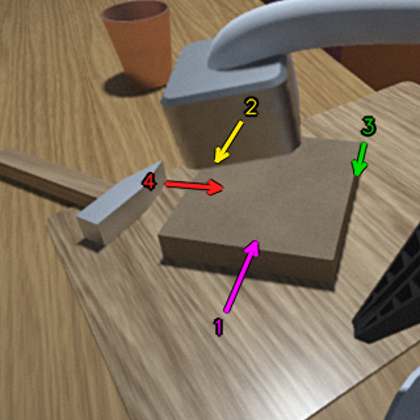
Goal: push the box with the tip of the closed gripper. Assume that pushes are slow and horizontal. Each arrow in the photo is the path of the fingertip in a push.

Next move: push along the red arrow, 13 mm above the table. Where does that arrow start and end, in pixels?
From (167, 183) to (220, 188)

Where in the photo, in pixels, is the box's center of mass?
(271, 194)

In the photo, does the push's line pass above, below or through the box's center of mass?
Through it

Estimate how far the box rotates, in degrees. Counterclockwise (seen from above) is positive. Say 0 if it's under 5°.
0
